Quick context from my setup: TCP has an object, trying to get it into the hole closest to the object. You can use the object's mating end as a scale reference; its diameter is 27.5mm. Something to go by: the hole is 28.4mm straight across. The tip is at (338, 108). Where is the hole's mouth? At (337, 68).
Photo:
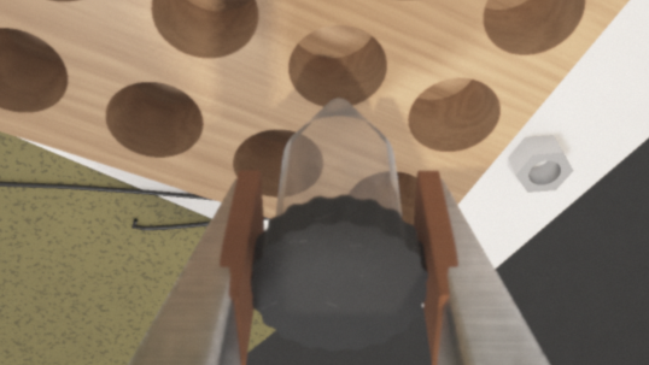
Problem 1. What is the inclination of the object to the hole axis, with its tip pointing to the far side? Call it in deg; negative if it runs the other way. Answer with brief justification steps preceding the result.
If it were straight, the object would be seen about 37° from end-on
It's seen about 33° from end-on
Its back end leans 37 - 33 = 4° to the near side, so its tip points to the far side
So: 4
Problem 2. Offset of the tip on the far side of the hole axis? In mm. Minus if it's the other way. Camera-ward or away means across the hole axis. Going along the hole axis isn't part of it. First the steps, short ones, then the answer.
Tip at (338, 108), hole at (337, 68)
Gap along the axis ≈ 8.6 mm
Pushed straight in, it lands at (337, 90)
Its miss has a component of 22.3 px to the far side
Scale that way ≈ 2.86 px/mm
Offset = 22.3 / 2.86 = 7.8 mm
So: 7.8
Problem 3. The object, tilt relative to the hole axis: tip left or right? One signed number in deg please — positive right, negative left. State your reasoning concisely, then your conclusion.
Tip at (338, 108)
50 mm back along its center line: (338, 238)
If it were straight, that would be at (351, 250)
The difference has a component of 11.8 px left
At about 4.76 px/mm, that's 11.8 / 4.76 = 2.5 mm
Its back end leans asin(2.5 / 50) = 3° that way, so its tip points right
So: 3
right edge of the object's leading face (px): (351, 107)
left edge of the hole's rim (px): (288, 73)
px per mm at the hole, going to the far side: 2.9
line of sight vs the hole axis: 33°
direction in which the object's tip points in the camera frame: [0.00, -0.46, 0.89]
